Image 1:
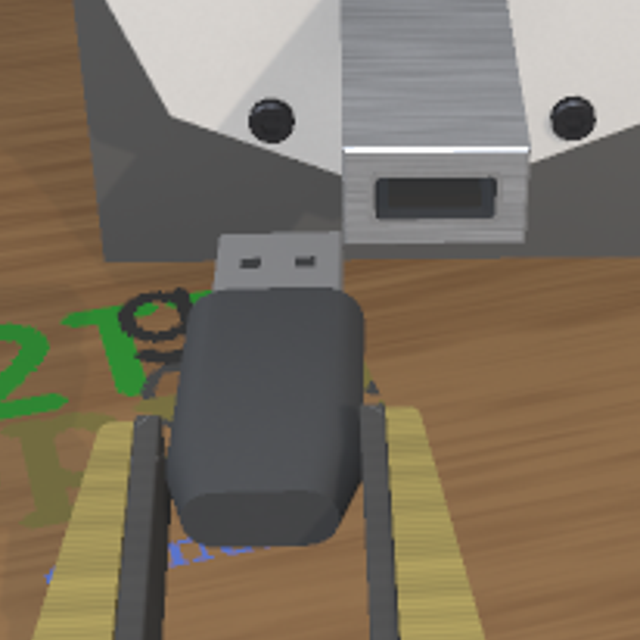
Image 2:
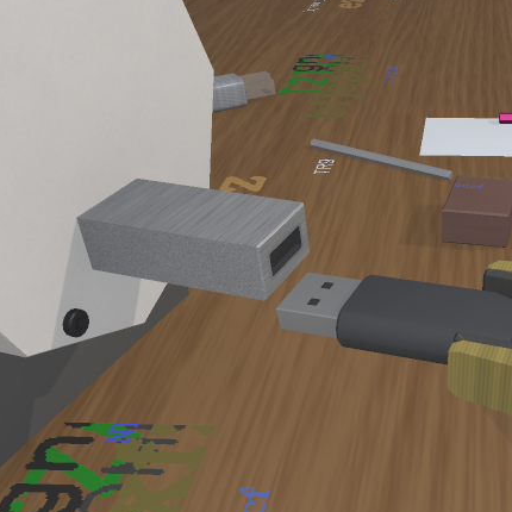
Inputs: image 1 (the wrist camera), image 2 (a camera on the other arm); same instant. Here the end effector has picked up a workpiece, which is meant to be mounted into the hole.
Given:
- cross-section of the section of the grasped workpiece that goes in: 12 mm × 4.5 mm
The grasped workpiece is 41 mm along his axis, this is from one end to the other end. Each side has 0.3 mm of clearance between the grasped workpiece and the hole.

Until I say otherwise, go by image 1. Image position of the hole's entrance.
(435, 198)
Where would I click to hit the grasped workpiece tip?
(282, 251)
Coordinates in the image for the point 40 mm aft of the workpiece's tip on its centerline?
(260, 511)
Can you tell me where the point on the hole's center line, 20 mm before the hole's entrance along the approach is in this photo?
(445, 312)
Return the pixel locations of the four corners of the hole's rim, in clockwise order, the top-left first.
(375, 177), (497, 176), (495, 218), (375, 219)
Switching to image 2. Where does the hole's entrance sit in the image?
(286, 250)
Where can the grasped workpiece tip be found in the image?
(293, 299)
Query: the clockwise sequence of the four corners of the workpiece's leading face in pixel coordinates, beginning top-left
(307, 271), (310, 292), (279, 329), (274, 308)
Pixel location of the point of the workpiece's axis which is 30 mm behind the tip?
(454, 324)
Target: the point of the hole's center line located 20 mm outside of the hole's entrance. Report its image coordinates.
(381, 266)
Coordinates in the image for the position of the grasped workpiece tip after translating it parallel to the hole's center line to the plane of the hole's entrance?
(245, 291)
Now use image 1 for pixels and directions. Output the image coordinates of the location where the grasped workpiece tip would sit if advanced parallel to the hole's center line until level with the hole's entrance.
(283, 199)
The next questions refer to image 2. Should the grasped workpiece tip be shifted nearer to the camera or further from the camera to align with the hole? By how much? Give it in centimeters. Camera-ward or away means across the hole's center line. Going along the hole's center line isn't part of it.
further, 1.30 cm
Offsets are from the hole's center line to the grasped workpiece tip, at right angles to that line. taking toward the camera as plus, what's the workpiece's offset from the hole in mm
+13.0 mm
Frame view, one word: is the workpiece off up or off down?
down
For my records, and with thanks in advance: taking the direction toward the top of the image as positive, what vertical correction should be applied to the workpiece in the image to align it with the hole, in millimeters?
+8.8 mm
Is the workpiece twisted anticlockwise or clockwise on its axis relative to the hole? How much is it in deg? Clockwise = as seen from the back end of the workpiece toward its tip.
anticlockwise, 2°
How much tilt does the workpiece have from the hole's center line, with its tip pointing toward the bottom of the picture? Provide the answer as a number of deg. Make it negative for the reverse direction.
1
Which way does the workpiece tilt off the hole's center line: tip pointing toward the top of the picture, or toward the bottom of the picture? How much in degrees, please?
down, 1°
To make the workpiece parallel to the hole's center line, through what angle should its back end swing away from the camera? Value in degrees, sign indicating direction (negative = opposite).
2
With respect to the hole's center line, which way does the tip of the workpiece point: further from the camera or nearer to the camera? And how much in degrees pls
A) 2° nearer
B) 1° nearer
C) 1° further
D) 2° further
D
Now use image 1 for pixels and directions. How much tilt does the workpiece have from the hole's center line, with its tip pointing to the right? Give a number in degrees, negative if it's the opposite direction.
1
